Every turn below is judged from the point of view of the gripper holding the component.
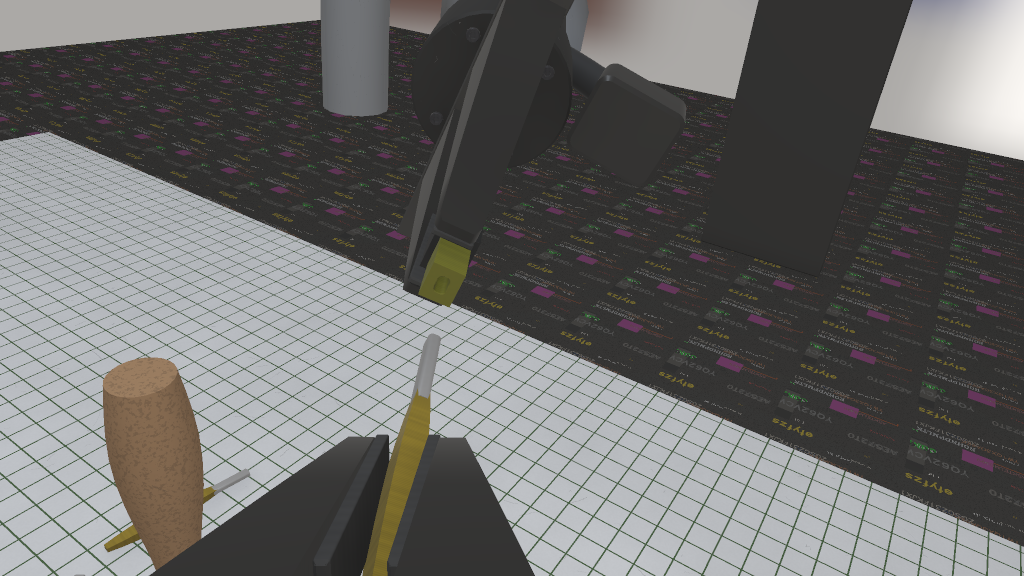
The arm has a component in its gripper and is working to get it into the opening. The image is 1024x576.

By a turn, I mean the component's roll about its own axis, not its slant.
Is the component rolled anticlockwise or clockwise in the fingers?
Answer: Clockwise
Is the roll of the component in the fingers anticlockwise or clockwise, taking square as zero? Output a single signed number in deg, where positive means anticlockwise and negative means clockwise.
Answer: -26
